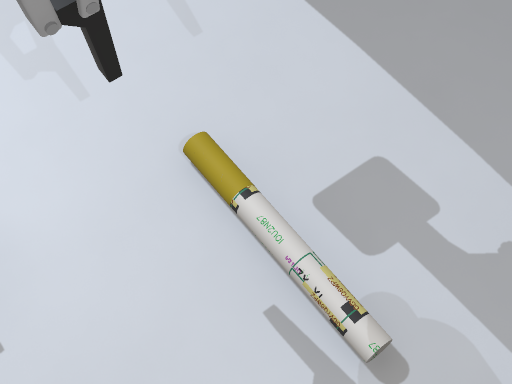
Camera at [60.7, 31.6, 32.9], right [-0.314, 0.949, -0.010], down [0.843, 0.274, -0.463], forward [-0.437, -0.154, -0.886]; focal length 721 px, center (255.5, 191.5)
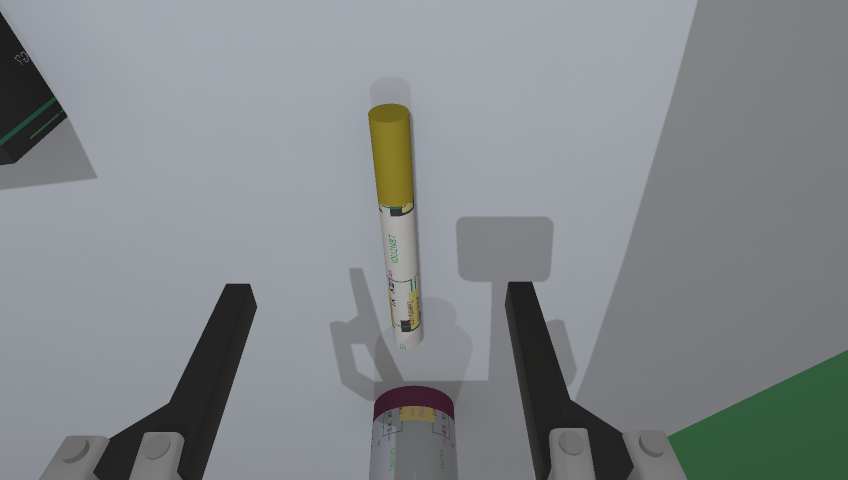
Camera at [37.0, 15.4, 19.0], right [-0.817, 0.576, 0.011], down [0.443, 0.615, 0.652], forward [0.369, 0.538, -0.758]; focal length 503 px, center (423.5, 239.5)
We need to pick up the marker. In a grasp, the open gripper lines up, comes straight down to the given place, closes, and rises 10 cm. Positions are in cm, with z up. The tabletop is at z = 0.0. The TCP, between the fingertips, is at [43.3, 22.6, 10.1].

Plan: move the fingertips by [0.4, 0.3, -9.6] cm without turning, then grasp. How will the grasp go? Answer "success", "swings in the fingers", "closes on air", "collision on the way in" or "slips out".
success

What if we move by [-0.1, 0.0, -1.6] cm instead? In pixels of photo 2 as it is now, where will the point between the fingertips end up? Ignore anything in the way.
[385, 252]

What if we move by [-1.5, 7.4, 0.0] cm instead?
[559, 402]

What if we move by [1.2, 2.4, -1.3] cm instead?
[400, 322]
